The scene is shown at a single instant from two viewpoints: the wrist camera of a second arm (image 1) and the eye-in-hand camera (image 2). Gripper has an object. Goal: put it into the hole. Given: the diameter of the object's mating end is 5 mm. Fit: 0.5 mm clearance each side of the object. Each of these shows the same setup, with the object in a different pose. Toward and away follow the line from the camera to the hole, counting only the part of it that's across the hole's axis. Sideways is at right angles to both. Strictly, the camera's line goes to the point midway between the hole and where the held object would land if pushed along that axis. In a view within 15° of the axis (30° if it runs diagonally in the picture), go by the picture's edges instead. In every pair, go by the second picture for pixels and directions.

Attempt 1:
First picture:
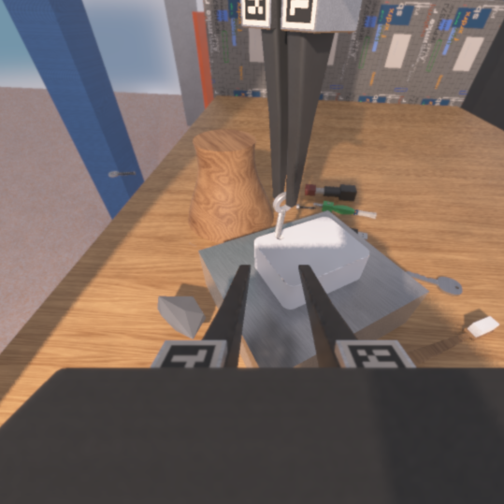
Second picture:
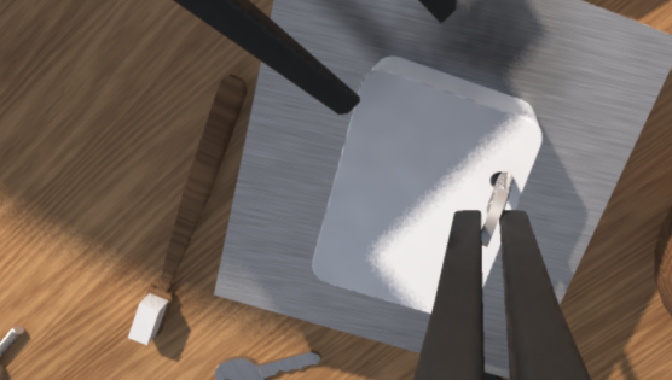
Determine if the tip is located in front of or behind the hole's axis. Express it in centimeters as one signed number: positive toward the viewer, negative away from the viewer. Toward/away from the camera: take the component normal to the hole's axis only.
0.1
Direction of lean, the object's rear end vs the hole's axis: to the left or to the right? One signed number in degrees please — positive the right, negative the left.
-8
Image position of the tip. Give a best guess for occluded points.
[505, 179]

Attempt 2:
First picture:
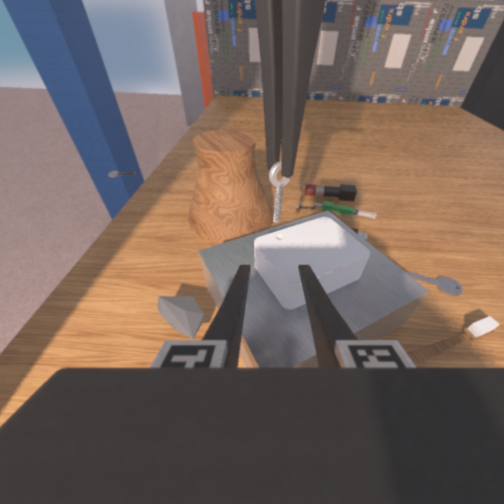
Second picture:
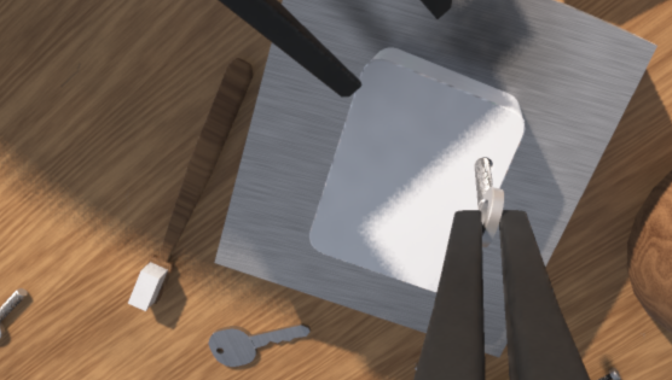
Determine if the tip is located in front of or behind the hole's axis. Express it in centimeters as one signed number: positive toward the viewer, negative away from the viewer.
0.7
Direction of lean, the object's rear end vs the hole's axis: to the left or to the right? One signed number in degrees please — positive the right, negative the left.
2
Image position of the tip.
[482, 164]

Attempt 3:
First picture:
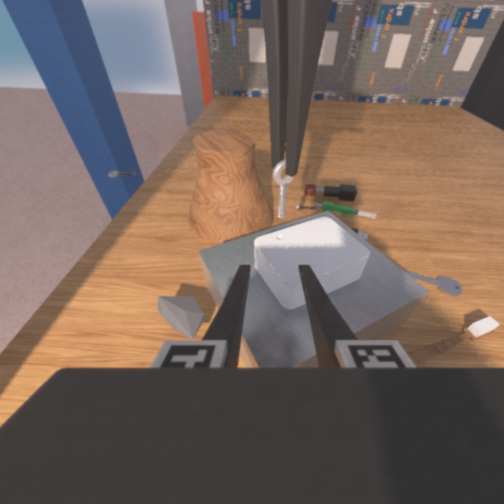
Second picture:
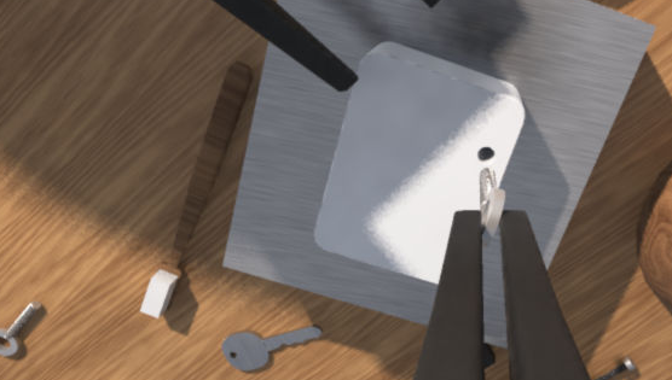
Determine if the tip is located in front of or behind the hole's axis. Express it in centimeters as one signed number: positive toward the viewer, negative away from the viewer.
0.0
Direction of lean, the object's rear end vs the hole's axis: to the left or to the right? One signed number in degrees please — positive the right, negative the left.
0
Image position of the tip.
[487, 174]

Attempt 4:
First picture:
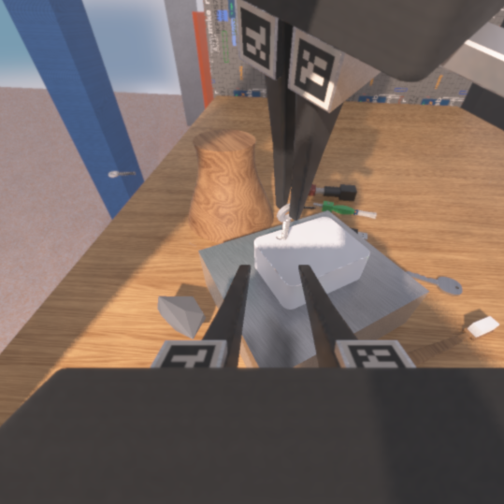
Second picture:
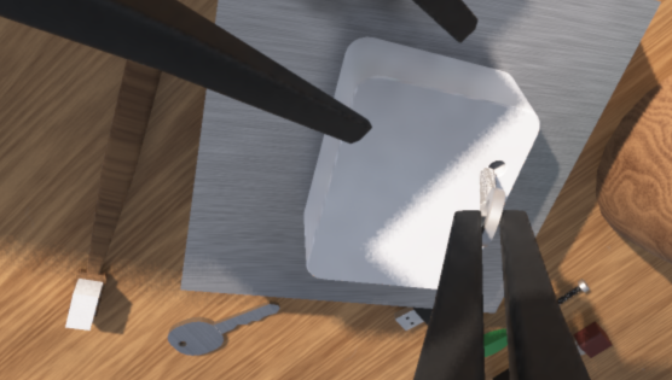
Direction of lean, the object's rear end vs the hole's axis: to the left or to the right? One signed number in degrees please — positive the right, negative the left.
-7
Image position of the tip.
[487, 174]

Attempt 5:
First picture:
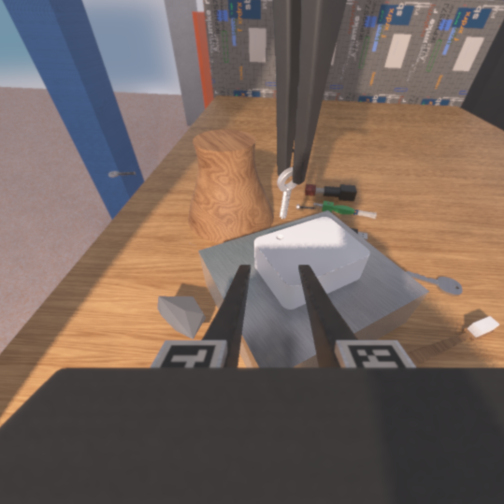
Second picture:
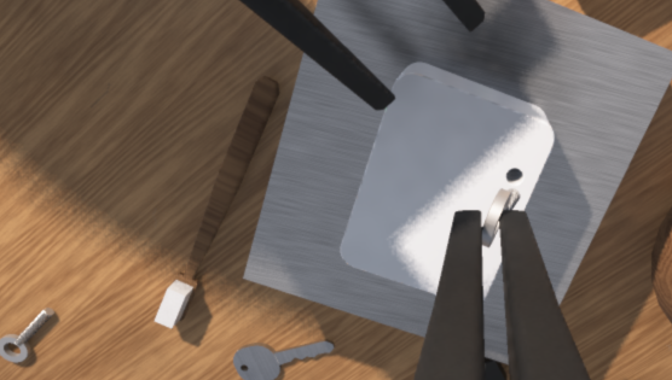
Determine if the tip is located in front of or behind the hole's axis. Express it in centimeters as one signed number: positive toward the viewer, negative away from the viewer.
0.1
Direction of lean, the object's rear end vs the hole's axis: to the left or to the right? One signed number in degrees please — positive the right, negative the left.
-9
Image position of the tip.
[512, 195]

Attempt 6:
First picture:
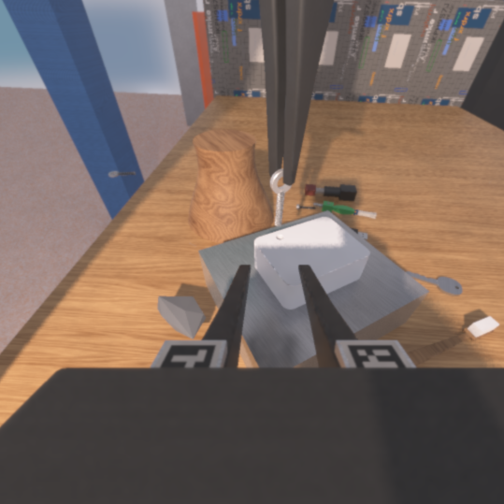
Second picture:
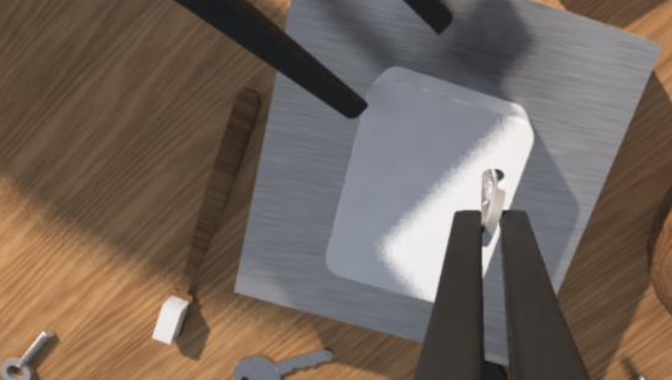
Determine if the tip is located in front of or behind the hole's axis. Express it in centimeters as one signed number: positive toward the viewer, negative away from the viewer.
0.6
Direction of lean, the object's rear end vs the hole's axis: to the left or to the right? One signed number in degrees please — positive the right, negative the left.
-1
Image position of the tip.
[489, 176]
